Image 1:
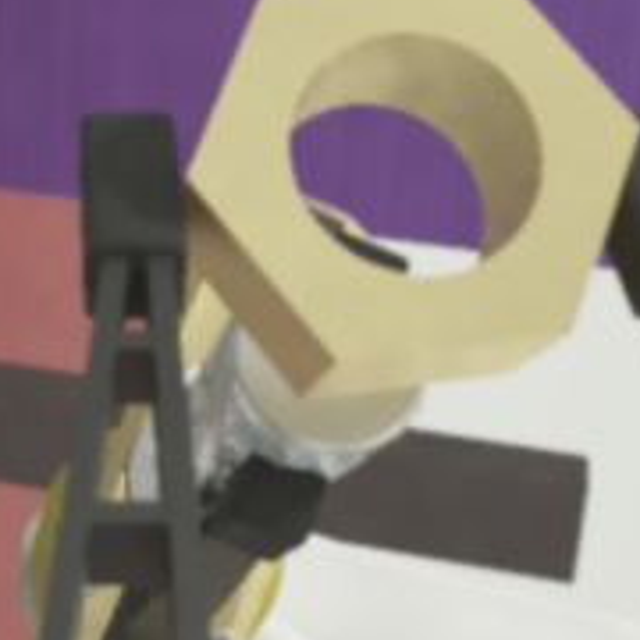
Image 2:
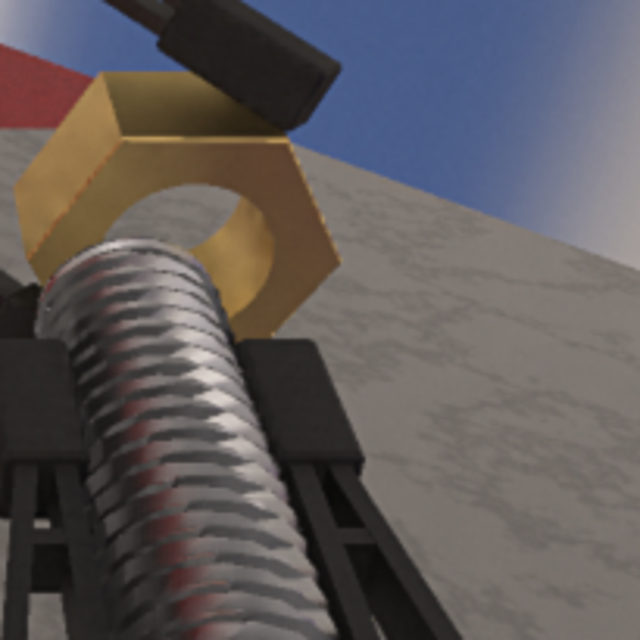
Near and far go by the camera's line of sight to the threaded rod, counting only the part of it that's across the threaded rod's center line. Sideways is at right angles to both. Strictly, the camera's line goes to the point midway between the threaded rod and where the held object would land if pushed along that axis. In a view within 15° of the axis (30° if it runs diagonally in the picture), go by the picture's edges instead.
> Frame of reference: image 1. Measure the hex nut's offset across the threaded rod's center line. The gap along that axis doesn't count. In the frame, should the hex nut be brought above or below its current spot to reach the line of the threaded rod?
Below
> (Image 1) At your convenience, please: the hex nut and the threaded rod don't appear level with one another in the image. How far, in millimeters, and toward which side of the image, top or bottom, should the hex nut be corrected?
Toward the bottom, 10 mm
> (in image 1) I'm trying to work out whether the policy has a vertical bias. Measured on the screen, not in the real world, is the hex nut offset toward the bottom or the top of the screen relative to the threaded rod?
Top
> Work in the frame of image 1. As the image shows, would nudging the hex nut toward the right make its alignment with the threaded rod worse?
Yes
